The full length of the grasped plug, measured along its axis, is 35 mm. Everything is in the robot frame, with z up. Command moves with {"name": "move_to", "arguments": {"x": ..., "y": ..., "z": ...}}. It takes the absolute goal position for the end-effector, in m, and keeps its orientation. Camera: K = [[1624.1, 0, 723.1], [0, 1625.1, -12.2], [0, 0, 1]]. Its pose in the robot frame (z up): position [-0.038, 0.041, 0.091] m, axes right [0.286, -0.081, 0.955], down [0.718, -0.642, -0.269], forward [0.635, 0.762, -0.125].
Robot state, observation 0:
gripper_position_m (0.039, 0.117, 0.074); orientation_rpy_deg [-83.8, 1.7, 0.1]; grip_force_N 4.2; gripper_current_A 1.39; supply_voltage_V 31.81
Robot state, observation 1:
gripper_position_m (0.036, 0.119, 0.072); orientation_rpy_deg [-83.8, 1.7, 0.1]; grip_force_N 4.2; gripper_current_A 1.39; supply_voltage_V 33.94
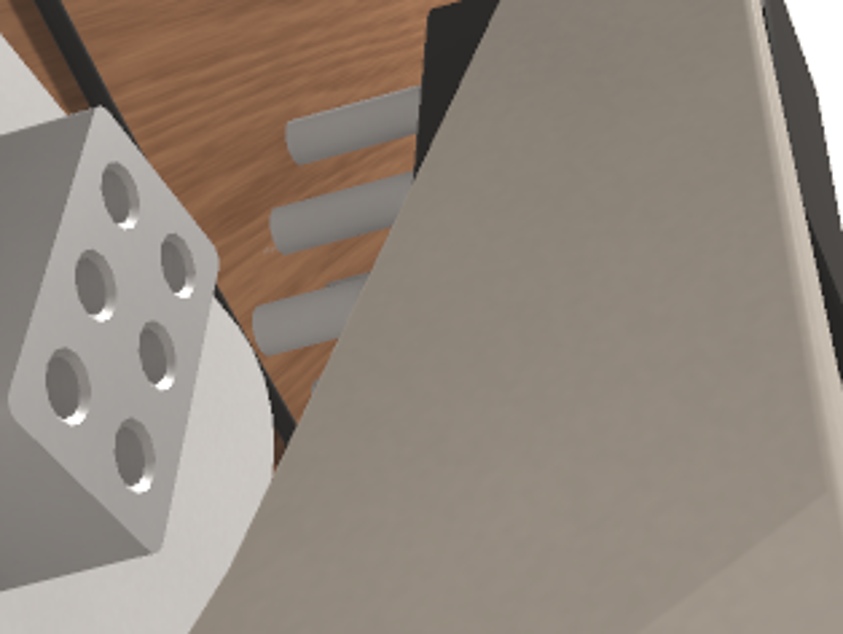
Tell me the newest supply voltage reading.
33.94 V

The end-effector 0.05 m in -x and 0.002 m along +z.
{"name": "move_to", "arguments": {"x": -0.014, "y": 0.119, "z": 0.074}}

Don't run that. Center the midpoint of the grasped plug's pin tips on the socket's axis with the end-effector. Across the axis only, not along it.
{"name": "move_to", "arguments": {"x": 0.036, "y": 0.119, "z": 0.072}}
